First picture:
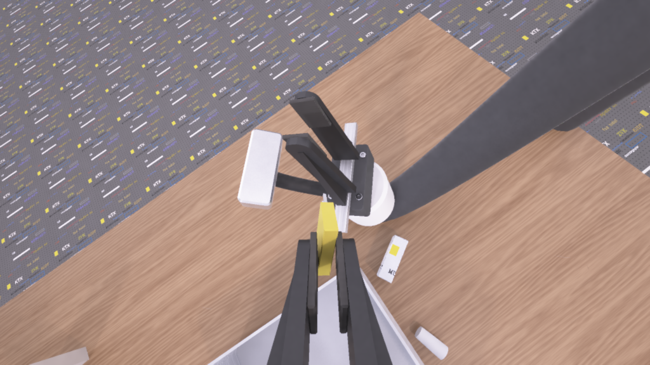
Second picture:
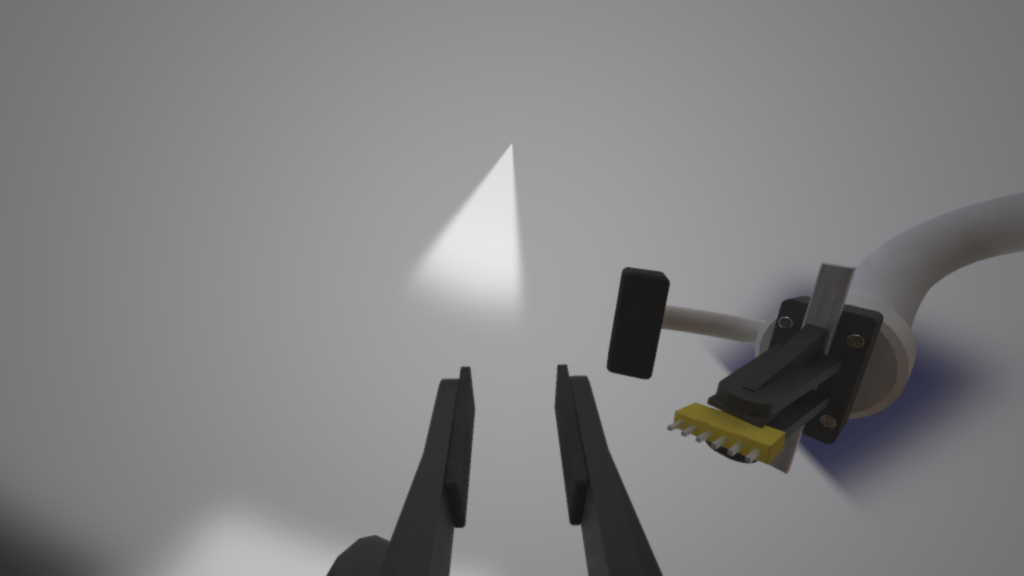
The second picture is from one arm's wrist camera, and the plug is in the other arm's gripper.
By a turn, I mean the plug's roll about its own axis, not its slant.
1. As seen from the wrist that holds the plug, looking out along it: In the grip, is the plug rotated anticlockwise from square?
no
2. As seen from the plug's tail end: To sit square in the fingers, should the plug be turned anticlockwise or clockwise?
anticlockwise
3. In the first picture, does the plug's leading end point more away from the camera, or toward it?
away
